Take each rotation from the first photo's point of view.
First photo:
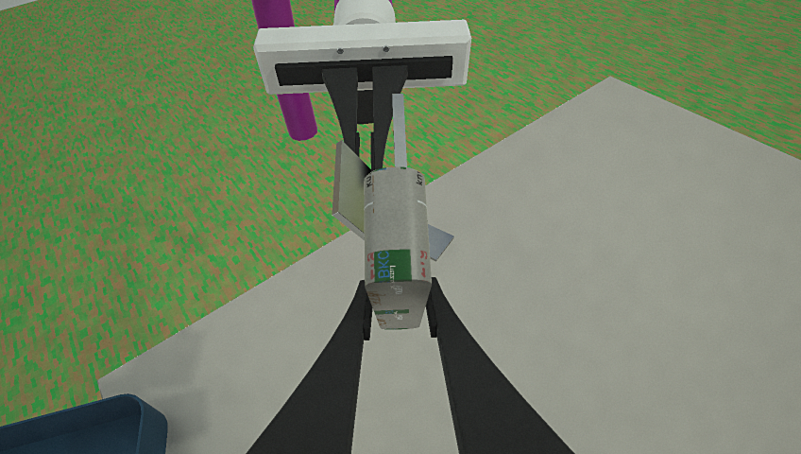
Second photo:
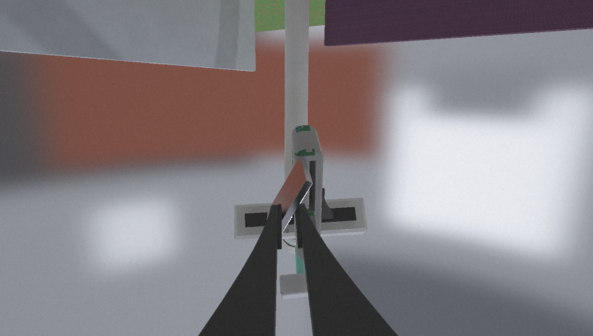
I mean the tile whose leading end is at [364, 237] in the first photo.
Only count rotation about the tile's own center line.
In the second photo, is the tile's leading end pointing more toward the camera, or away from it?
away
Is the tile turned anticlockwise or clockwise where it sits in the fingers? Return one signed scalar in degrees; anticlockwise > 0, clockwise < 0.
31.9
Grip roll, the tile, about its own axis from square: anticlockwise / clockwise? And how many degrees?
anticlockwise, 31.9 degrees
